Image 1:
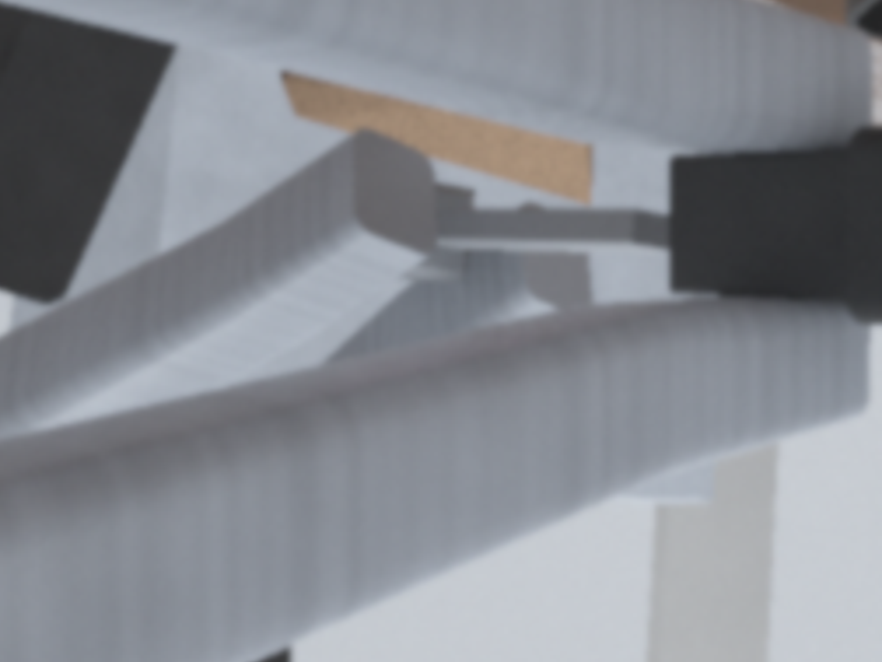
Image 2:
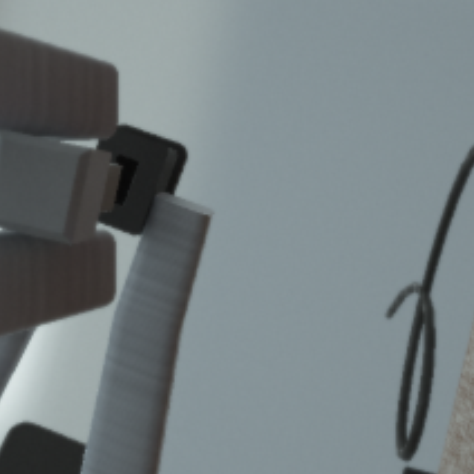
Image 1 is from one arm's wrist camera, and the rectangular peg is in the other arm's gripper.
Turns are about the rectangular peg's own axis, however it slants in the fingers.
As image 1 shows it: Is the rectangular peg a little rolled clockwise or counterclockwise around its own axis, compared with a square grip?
counterclockwise
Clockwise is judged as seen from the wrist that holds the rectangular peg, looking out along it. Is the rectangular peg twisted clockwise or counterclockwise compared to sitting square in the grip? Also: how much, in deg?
clockwise, 11°
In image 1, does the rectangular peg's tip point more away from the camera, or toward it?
toward
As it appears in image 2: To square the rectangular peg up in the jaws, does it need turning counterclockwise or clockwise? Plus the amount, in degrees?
counterclockwise, 11°
